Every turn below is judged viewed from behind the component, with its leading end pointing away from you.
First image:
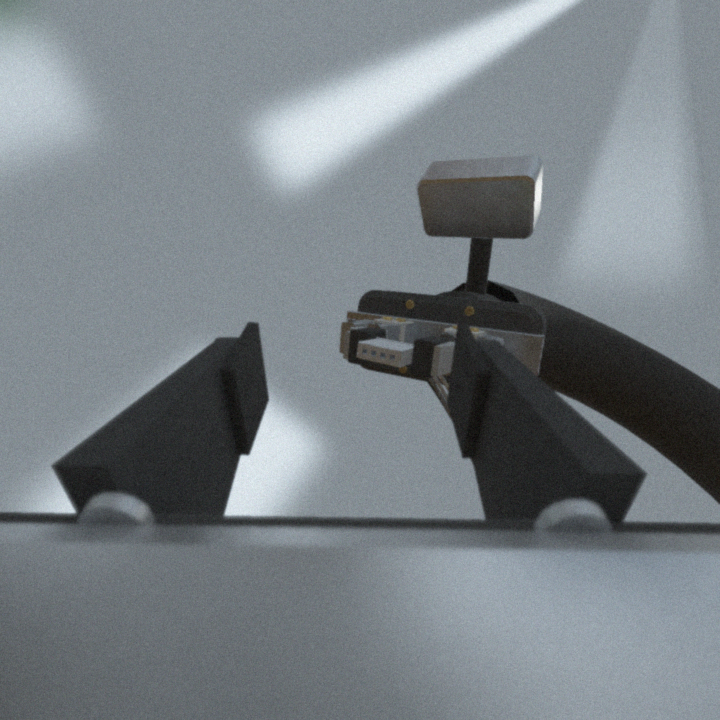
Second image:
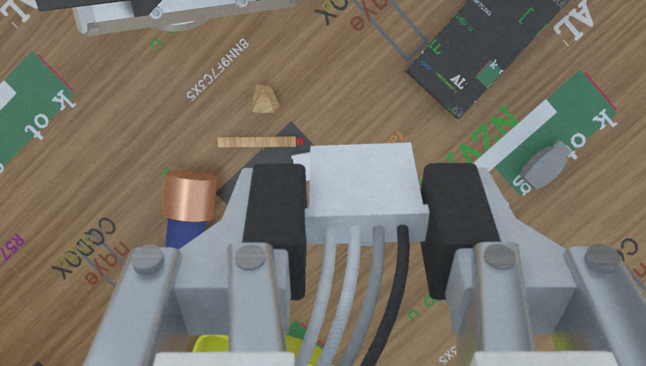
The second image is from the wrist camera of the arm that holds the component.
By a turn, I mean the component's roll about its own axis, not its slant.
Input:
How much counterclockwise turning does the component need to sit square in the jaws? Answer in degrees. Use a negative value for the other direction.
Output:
-2
